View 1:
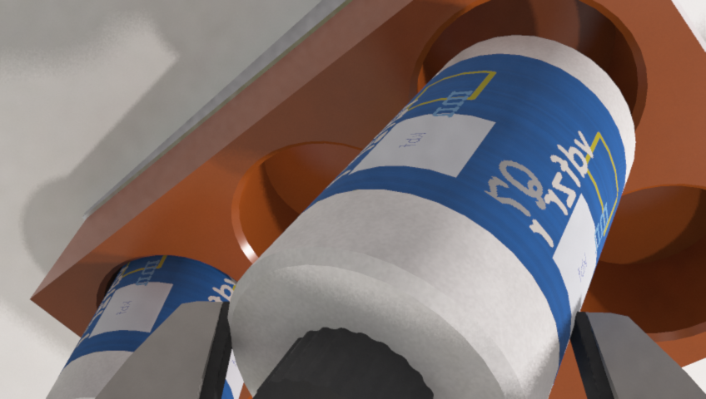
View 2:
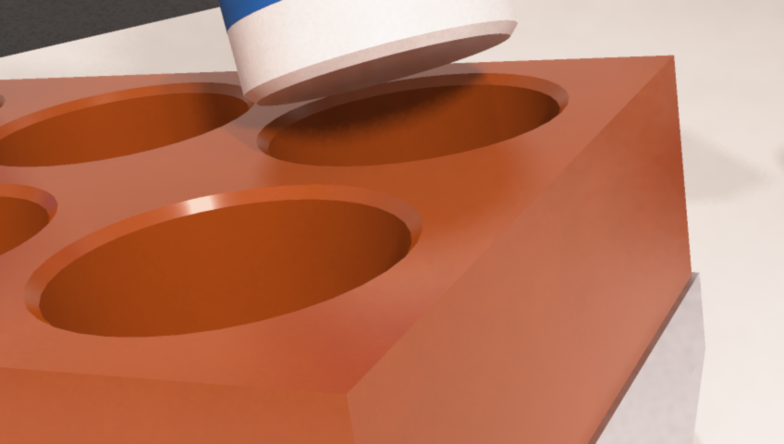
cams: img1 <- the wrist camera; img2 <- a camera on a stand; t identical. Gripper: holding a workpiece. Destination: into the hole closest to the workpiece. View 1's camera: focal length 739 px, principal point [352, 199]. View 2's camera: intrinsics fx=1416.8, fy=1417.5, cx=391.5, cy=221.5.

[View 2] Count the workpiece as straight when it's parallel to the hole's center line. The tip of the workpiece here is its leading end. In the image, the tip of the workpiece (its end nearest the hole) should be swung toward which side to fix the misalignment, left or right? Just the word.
left
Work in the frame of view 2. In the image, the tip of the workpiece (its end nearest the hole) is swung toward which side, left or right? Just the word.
right
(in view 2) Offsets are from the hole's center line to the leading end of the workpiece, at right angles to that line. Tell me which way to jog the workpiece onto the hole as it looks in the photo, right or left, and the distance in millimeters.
Right, 4 millimeters
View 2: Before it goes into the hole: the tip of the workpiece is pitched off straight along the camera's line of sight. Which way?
Toward the lens
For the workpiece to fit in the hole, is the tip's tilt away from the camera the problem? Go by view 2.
No
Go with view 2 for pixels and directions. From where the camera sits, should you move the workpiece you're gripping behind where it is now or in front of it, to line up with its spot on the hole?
Behind
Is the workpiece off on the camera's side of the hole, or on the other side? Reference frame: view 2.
the camera's side
